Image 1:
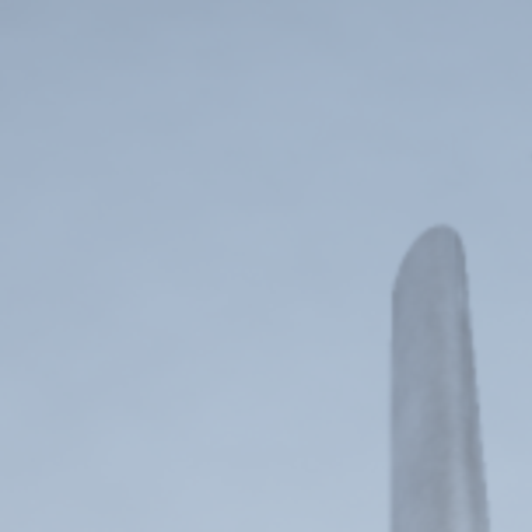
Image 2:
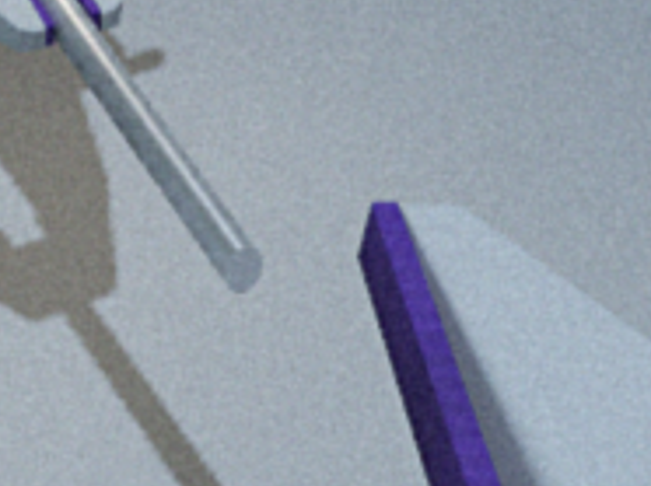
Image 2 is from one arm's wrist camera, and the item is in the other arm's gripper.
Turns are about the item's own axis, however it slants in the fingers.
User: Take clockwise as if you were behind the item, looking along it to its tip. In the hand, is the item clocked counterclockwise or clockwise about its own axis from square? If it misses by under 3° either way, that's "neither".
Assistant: Clockwise
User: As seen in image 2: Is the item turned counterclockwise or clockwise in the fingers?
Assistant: Counterclockwise
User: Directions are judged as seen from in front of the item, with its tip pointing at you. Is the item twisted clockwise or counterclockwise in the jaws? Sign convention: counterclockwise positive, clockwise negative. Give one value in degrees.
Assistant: 16
